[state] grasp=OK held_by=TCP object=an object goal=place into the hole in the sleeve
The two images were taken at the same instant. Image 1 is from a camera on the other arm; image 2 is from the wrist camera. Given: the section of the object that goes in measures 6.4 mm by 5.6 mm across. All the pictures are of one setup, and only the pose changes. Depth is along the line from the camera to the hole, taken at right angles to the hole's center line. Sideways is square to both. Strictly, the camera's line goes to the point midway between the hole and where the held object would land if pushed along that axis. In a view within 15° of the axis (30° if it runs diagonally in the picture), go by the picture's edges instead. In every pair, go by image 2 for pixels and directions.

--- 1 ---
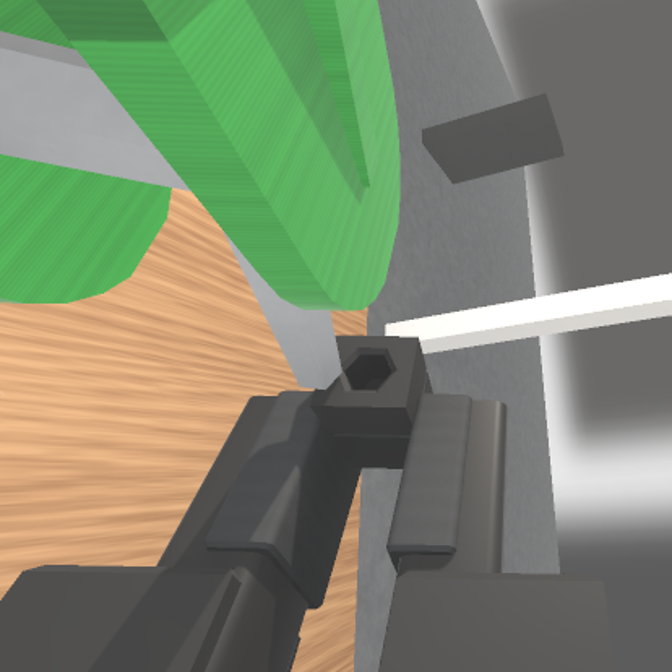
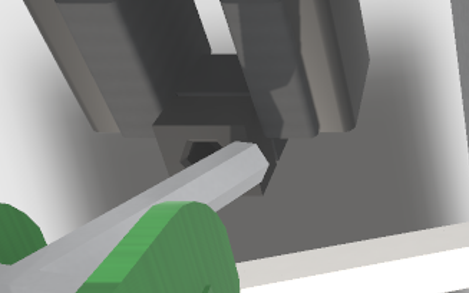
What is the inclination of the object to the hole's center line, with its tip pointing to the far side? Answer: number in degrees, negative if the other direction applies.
1

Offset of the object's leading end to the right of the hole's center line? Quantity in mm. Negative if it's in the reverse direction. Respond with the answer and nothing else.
4.6

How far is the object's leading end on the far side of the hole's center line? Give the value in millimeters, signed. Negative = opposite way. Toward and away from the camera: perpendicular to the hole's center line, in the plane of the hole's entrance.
-4.3
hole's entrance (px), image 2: (209, 162)

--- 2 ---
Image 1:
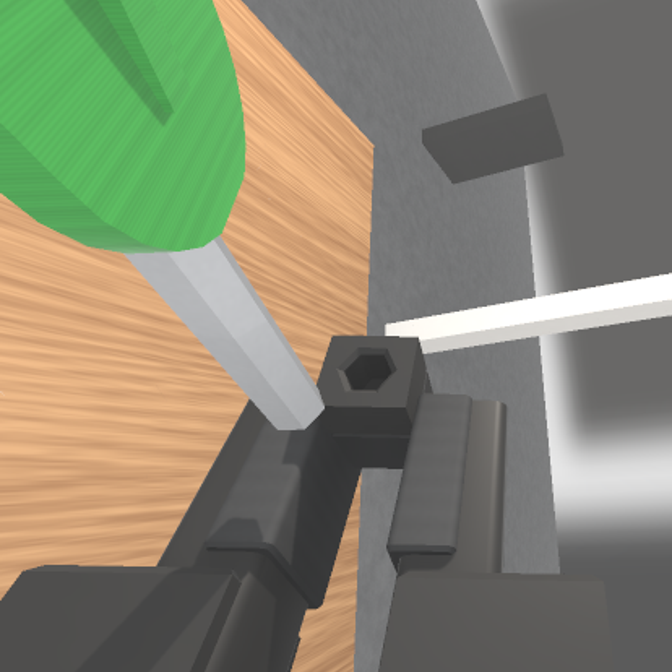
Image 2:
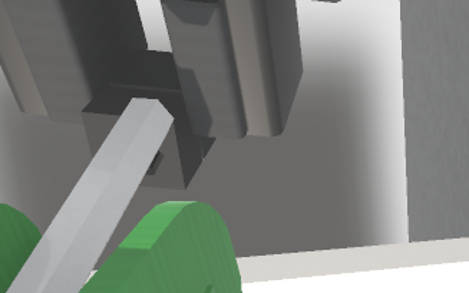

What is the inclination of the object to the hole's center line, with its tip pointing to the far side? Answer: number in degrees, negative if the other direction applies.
-1

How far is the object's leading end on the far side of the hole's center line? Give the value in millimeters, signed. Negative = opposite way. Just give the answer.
-10.0
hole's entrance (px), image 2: (134, 152)
